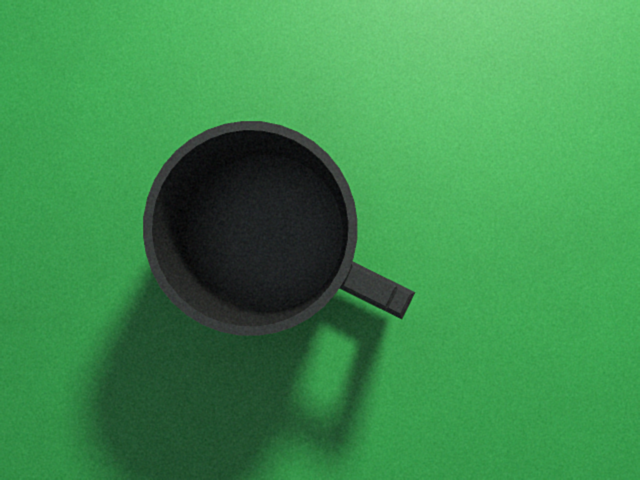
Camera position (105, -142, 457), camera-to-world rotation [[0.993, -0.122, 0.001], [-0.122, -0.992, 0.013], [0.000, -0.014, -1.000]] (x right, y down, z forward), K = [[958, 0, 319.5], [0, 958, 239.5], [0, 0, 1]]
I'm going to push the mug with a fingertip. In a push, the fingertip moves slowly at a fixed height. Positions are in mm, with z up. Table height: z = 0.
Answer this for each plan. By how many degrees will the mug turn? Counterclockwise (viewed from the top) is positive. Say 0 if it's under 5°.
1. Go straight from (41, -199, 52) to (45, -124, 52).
-41
